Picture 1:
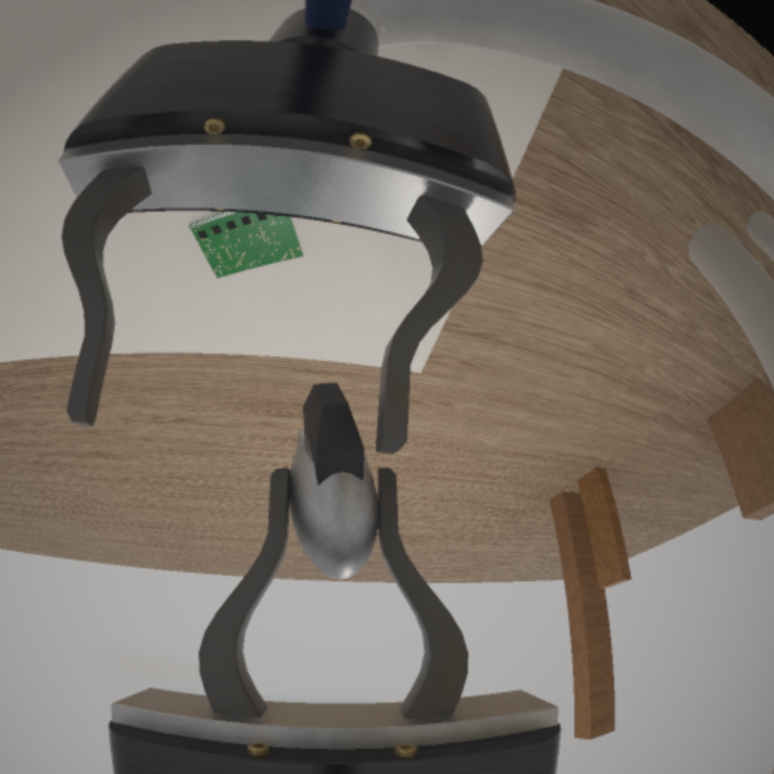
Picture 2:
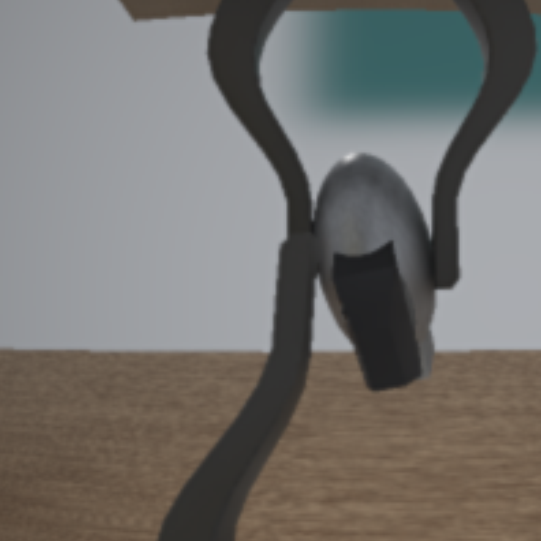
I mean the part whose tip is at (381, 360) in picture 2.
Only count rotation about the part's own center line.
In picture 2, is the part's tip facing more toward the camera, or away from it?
Toward

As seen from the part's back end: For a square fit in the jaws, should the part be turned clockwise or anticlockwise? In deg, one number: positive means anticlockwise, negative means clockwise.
+12
